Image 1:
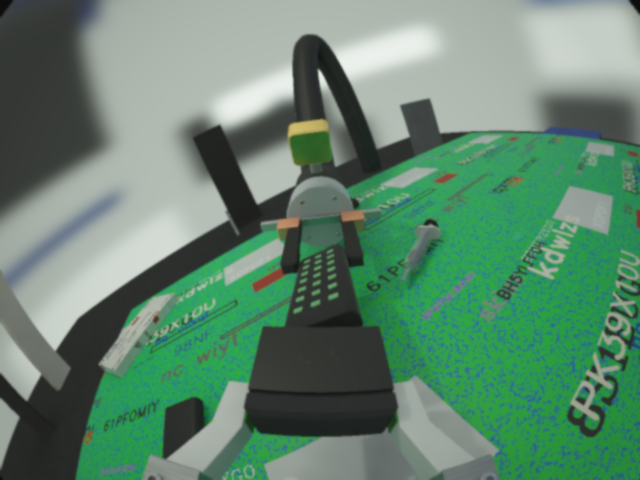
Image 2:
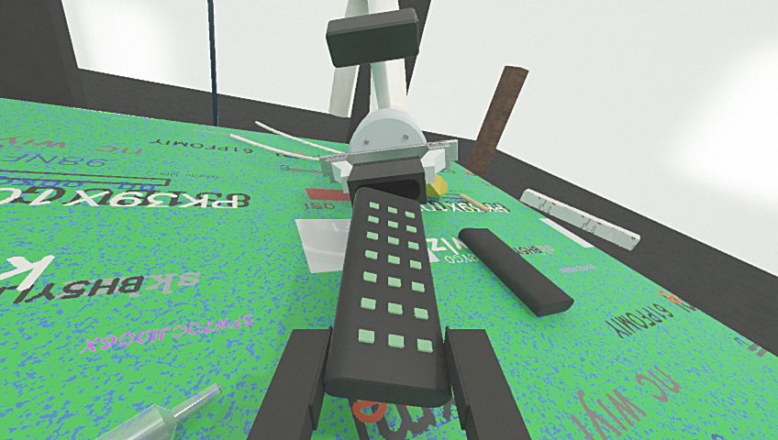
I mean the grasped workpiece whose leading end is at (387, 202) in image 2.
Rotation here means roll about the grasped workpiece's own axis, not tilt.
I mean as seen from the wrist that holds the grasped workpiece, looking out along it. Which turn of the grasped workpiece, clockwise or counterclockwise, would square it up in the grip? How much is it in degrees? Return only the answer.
counterclockwise, 18.1 deg
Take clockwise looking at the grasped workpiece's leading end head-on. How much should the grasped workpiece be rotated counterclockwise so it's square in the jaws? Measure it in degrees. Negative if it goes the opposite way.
-18.1
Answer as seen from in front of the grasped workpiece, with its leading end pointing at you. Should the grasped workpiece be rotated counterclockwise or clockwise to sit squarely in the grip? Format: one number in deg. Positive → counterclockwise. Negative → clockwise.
-18.1
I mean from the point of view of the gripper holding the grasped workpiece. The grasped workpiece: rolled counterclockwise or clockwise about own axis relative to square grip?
clockwise
